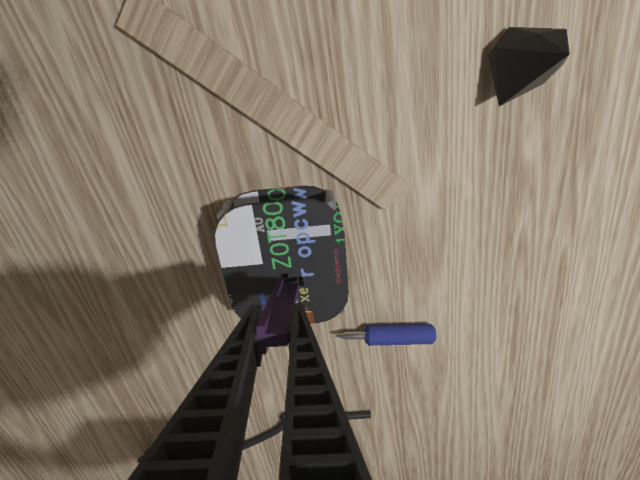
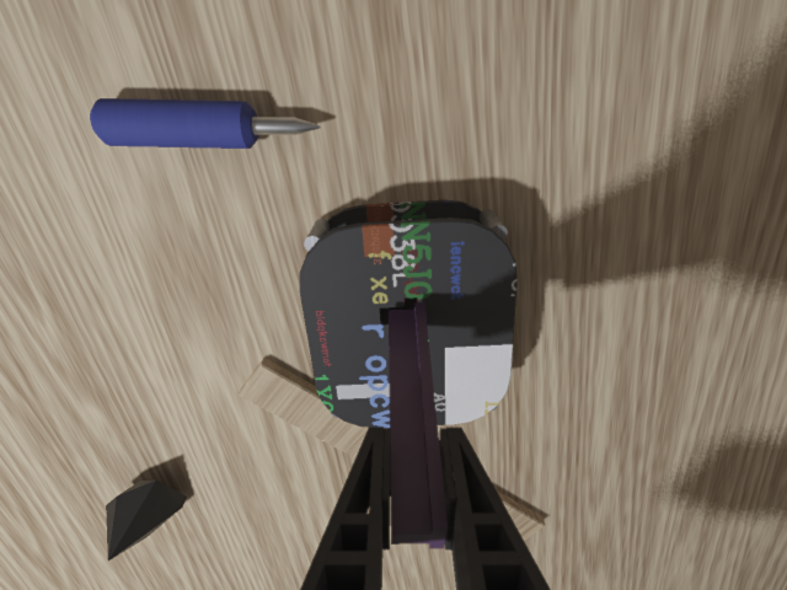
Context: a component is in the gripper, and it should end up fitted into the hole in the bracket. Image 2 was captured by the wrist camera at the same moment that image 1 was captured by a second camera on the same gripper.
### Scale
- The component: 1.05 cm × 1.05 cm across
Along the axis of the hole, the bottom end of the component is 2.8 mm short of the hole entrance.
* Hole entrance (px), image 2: (398, 315)
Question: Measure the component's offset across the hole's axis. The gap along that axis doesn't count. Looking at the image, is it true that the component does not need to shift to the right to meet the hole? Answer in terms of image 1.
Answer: No
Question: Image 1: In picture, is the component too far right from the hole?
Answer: No
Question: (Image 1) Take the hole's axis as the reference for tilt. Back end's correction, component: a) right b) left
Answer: a
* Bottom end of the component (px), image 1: (288, 287)
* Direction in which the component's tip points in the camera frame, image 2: [-0.02, -0.67, 0.74]
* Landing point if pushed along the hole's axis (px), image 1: (288, 284)
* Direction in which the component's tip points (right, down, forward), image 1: [0.01, -0.17, 0.99]
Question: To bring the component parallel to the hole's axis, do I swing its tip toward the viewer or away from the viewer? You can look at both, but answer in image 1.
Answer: Toward
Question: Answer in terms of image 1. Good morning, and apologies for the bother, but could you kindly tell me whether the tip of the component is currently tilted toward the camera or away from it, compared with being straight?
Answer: Away
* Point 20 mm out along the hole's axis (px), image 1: (290, 304)
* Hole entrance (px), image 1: (292, 282)
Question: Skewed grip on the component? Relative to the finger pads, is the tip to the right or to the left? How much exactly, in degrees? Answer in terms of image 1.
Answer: Right, 1°
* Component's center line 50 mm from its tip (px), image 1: (276, 327)
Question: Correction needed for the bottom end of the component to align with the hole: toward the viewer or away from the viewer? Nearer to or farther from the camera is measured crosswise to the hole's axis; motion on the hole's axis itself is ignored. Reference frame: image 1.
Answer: Toward
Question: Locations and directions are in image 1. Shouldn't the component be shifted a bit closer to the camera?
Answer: Yes
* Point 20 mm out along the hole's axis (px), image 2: (399, 352)
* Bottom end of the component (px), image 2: (406, 315)
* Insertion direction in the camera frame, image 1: [-0.02, -0.44, 0.90]
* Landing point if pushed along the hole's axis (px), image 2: (405, 311)
